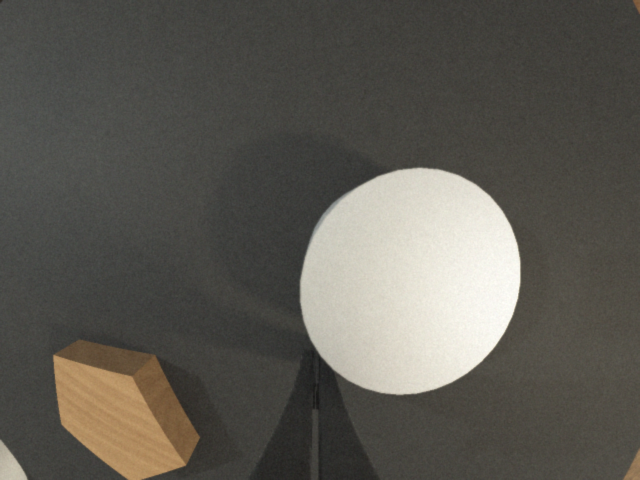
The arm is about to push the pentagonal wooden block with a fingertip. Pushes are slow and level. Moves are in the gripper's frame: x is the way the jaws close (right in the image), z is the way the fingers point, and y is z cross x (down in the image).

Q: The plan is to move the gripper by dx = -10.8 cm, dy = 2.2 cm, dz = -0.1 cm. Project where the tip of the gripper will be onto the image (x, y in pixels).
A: (97, 374)

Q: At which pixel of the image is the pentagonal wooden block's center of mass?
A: (118, 414)

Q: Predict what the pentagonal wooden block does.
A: It slides, and turns counterclockwise by about 40° (seen from above).

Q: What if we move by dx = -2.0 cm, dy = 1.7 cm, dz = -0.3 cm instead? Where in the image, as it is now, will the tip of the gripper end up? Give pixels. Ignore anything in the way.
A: (266, 396)

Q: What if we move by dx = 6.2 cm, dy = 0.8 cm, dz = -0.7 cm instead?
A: (469, 376)
